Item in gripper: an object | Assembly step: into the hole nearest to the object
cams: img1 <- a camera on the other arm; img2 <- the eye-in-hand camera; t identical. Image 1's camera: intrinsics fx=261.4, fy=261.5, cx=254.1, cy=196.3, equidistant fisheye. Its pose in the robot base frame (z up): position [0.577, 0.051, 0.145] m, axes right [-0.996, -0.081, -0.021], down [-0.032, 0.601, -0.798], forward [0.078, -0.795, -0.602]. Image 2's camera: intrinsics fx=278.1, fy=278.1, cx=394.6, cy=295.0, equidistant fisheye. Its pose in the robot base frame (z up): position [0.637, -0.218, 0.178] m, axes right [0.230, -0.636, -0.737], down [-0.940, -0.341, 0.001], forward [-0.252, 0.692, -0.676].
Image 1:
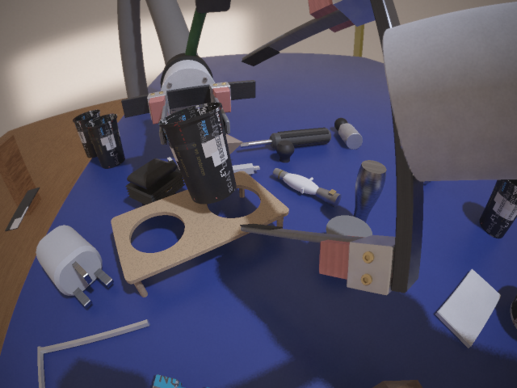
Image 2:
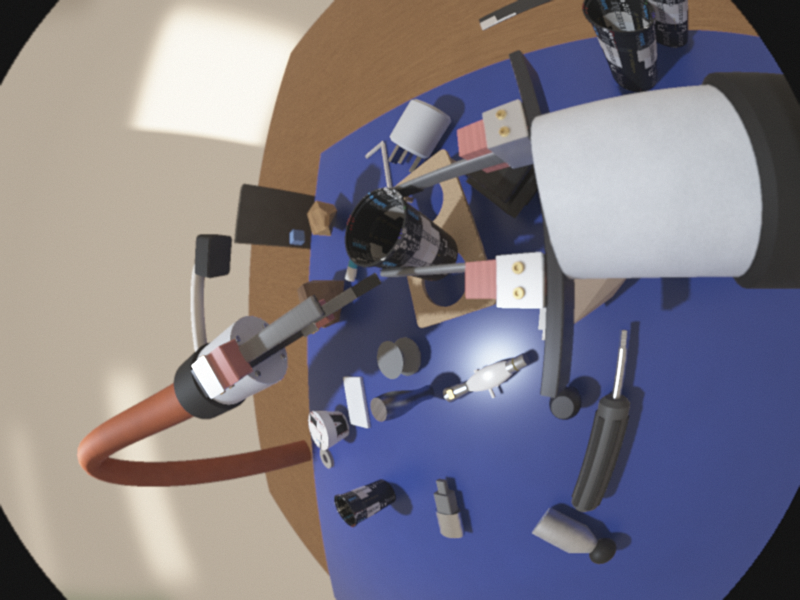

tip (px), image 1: [213, 190]
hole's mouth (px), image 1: [233, 200]
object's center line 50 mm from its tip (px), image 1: [193, 126]
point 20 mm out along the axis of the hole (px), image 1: [231, 178]
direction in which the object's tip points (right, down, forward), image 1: [0.20, 0.83, 0.52]
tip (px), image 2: [435, 255]
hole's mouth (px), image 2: [443, 277]
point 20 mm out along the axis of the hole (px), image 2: [424, 276]
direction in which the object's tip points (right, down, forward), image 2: [0.64, 0.15, 0.76]
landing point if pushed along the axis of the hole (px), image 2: [444, 257]
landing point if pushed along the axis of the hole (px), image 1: [215, 202]
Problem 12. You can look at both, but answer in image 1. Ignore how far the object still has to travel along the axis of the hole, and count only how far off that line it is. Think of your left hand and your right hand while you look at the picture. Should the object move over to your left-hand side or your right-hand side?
It should move over to the right-hand side.
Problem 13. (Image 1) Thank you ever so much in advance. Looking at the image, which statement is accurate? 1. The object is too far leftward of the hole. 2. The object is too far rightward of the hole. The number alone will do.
1
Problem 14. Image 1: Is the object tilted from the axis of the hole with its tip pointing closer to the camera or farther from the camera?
closer
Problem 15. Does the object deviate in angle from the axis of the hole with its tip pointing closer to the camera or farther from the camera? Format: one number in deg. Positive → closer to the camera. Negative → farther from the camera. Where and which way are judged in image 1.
6
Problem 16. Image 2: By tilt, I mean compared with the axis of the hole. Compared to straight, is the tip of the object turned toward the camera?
No
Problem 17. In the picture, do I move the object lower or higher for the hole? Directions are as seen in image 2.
Move it lower in the picture.
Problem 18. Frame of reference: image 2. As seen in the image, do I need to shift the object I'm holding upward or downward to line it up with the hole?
downward
